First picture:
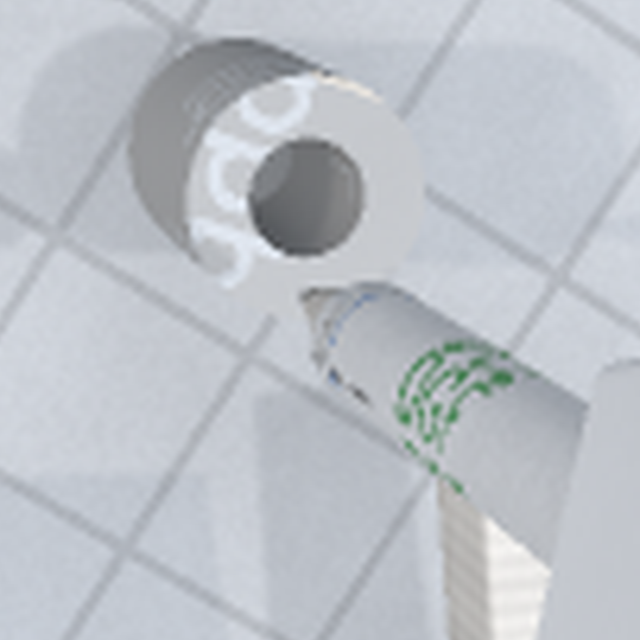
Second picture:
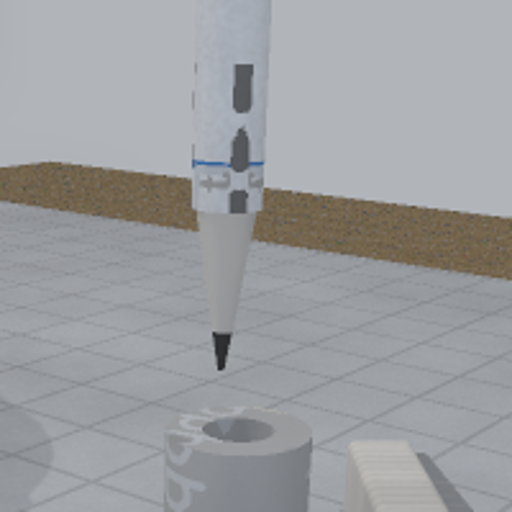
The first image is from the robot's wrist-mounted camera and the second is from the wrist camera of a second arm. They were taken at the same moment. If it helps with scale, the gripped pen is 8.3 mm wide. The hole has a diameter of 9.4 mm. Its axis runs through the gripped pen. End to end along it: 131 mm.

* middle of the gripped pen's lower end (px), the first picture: x=305, y=295
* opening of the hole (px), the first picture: x=306, y=198
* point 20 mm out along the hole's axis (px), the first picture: x=368, y=240
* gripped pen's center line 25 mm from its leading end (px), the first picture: x=391, y=356
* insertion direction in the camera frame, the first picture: [-0.14, -0.25, 0.96]
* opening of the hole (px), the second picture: x=238, y=429
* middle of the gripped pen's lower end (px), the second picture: x=220, y=369
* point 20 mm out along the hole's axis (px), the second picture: x=244, y=276
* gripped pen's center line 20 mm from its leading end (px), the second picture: x=226, y=202
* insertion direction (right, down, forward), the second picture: [-0.01, 0.92, 0.38]
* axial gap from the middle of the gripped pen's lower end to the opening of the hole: 9.7 mm
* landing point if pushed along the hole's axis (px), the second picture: x=218, y=444
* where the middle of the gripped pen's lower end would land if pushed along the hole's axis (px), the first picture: x=278, y=272
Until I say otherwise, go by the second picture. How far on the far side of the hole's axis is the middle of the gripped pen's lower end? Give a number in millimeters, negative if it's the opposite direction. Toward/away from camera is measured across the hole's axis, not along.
-5.7
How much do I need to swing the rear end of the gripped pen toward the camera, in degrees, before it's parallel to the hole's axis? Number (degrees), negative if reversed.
+1.4
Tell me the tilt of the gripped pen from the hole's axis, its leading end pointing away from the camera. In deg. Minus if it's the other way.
-1.4
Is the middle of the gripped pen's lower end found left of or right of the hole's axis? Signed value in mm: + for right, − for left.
-2.5
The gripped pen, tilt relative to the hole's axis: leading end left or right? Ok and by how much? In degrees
0.4 degrees left
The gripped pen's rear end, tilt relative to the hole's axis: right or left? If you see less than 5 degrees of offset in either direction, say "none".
none
